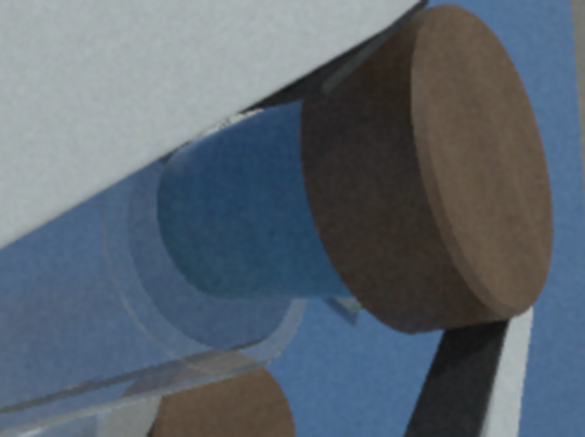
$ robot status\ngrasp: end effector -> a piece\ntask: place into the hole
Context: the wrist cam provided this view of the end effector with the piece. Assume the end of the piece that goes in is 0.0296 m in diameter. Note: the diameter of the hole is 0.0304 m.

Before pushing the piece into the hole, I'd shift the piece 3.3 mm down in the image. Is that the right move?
Not yet. Tilt the piece's tail end 5° up in the image, pivoting on its leading end. Then make that move, and guide it straight in.
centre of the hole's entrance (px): (222, 243)
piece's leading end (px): (222, 219)
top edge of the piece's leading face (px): (199, 140)
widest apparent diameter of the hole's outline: 217 px
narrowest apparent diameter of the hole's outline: 158 px
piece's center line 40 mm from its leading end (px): (483, 161)
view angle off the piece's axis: 51°
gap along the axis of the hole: 1.1 mm
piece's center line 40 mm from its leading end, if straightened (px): (474, 138)
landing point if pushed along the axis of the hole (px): (216, 221)
